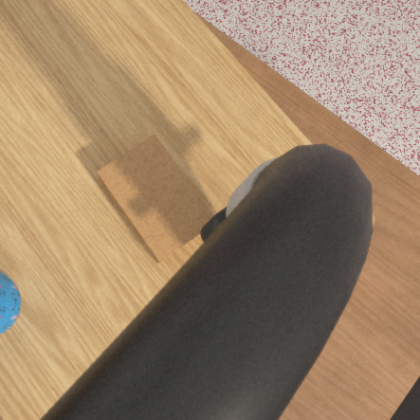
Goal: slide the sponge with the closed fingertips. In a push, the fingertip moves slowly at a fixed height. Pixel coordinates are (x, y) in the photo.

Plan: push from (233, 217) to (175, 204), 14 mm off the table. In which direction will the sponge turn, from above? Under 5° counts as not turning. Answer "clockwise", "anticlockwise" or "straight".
clockwise
